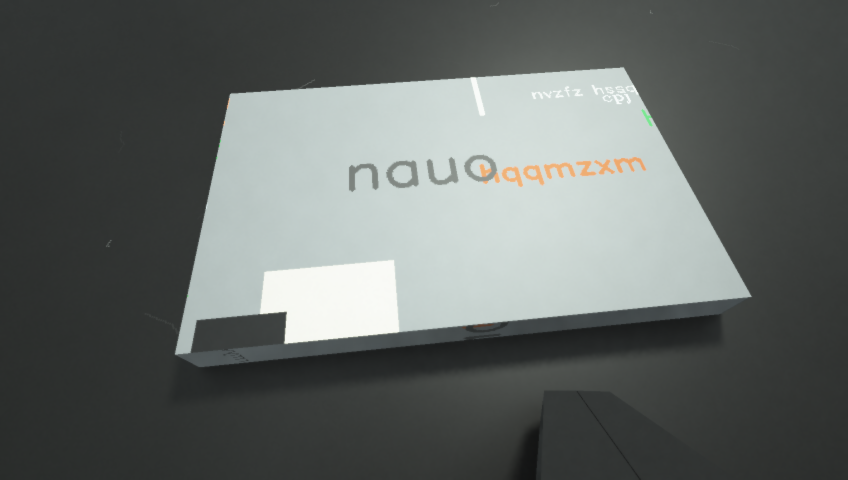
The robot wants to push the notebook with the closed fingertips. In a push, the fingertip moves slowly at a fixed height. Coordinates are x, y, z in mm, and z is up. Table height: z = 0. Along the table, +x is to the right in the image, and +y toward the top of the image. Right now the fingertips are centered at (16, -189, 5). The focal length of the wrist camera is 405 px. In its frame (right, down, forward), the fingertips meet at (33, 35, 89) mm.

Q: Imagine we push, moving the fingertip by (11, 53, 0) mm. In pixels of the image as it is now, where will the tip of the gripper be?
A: (576, 203)

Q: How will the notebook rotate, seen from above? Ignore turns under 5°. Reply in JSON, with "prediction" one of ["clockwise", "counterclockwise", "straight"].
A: {"prediction": "counterclockwise"}

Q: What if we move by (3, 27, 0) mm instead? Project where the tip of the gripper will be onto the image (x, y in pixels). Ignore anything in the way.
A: (564, 290)
